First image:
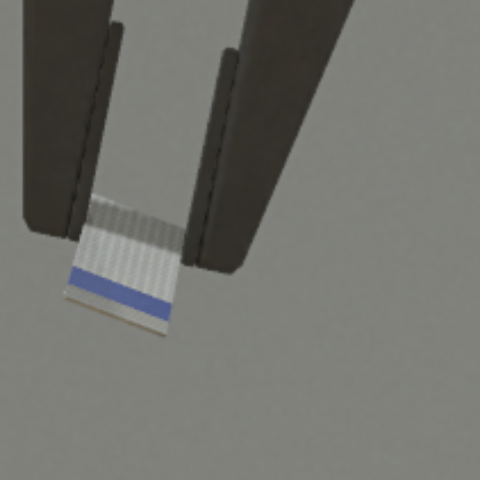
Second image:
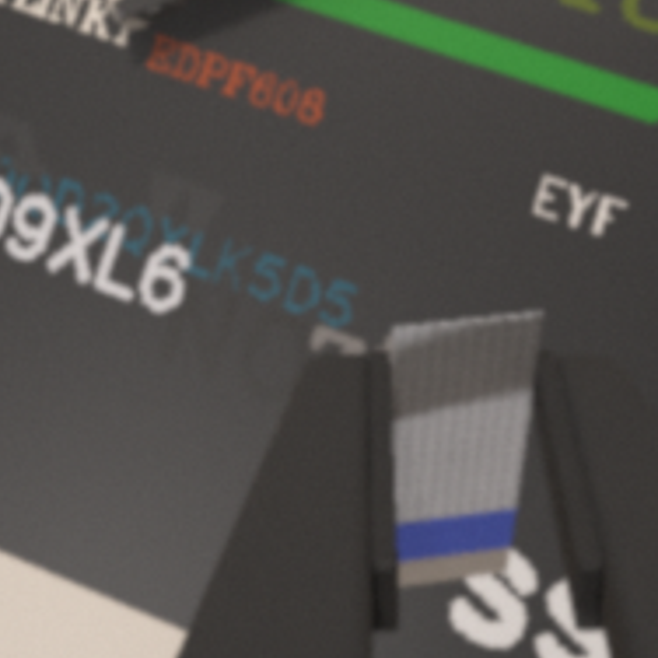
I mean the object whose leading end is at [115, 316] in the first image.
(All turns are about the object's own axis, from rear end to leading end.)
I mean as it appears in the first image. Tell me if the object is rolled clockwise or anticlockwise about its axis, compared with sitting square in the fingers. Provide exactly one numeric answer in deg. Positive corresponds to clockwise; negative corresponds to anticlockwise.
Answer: +9

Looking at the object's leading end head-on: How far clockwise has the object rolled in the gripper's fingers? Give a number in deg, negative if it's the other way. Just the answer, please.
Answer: +9
